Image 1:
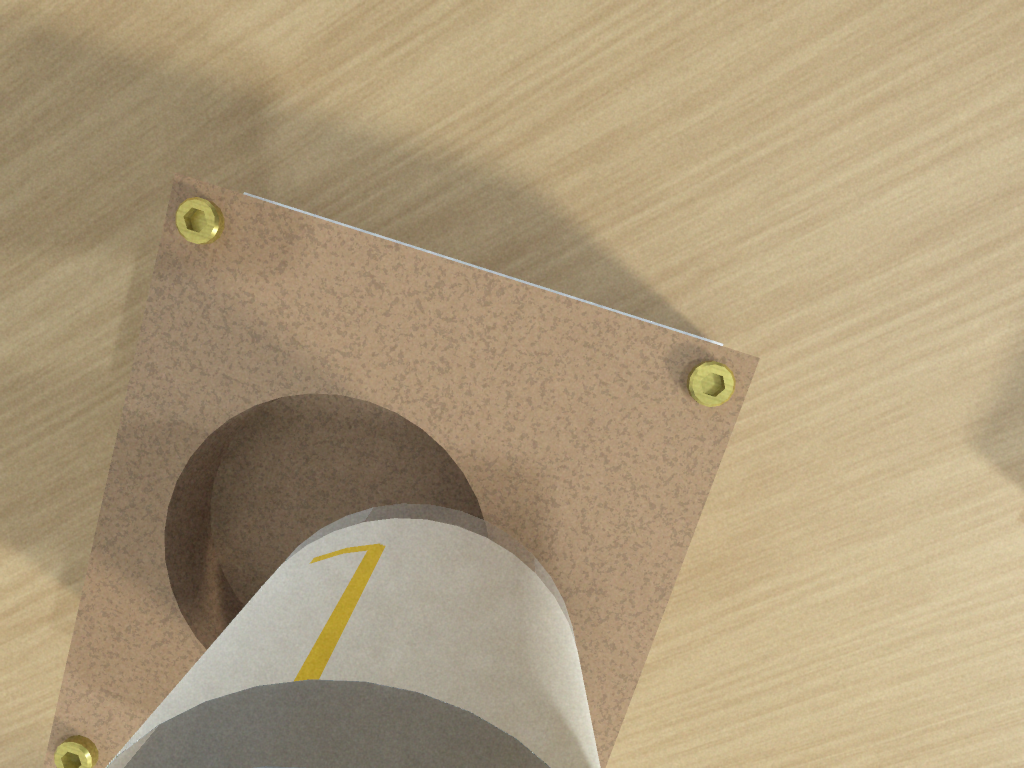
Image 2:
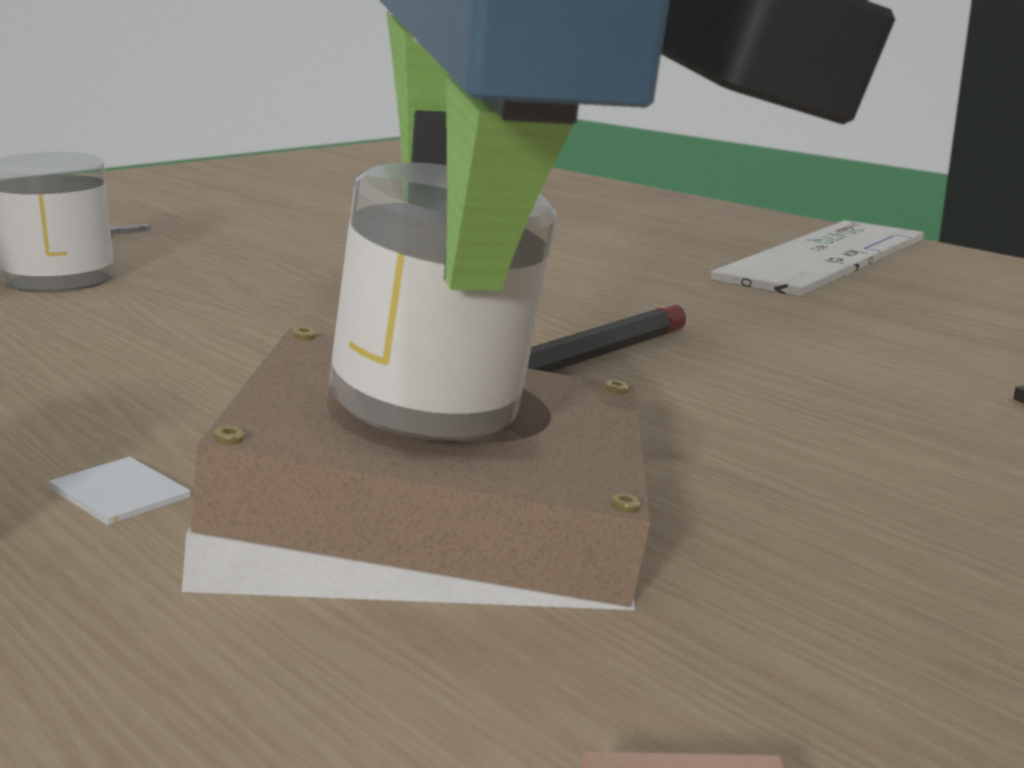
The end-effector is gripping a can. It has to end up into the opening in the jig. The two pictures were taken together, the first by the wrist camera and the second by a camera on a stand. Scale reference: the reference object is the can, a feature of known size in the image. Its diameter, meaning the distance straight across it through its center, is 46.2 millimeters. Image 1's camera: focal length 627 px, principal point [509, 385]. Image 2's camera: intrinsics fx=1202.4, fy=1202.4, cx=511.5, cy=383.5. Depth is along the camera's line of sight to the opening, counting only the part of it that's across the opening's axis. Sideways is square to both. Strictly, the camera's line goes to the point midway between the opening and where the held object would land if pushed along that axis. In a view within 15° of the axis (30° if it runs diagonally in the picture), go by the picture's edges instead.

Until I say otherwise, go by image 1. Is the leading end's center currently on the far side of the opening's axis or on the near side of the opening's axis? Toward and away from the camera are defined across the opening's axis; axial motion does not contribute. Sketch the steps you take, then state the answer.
Image 1: leading end at [415, 652], opening at [325, 557]
Image 2: leading end at [423, 400], opening at [454, 401]
Let g be the gap along the axis, d the offset away from image 1's camera, and s the offset to the right in image 1
s ≈ 18.8 mm
In image 1 it looks 2.1 mm out along the axis: 0.5 g + 0.85 d - 0.16 s = 2.1
In image 2 it looks -0.7 mm out along the axis: 0.93 g + 0.09 d - 0.35 s = -0.7
Solving: g = 6.1 mm, d = 2.4 mm
Final answer: far side
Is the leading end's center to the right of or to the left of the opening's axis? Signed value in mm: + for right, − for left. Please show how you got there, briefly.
Leading end at [415, 652], opening at [325, 557]
Gap along the axis ≈ 6.0 mm
Pushed straight in, it lands at [423, 630]
Its miss has a component of 122.0 px right
Scale that way ≈ 6.47 px/mm
Offset = 122.0 / 6.47 = 18.9 mm
Final answer: 18.9
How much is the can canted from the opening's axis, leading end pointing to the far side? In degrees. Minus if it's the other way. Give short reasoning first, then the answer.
Leading end at [415, 652]
20 mm back along its center line: [389, 749]
If it were straight, that would be at [379, 749]
The difference has a component of 4.9 px to the near side
At about 7.9 px/mm, that's 4.9 / 7.9 = 0.6 mm
Its rear end leans asin(0.6 / 20) = 2° that way, so its leading end points to the far side
Final answer: 2
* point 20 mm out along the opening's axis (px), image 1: [268, 623]
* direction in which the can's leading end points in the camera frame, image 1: [0.00, -0.13, 0.99]
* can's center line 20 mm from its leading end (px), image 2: [435, 324]
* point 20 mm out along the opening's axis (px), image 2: [465, 328]
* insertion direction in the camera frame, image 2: [-0.16, 0.93, 0.34]
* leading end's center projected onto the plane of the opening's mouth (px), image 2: [420, 422]
